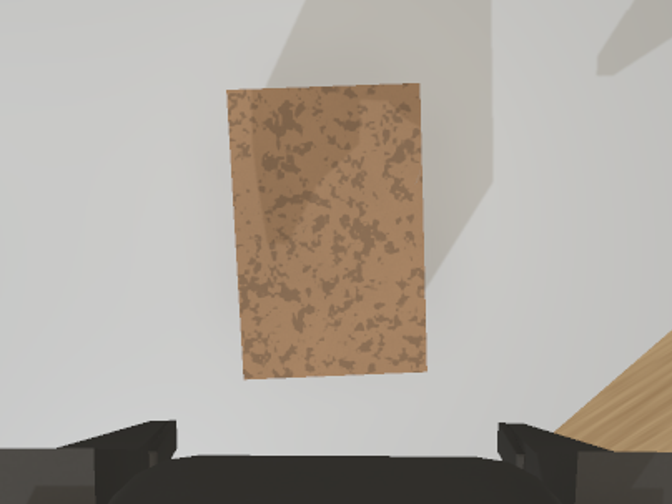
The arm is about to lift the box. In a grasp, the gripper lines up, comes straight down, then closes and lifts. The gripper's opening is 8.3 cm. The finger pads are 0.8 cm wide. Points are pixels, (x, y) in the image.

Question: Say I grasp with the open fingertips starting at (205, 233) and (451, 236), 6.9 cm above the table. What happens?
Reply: It's held firmly, and lifts cleanly.
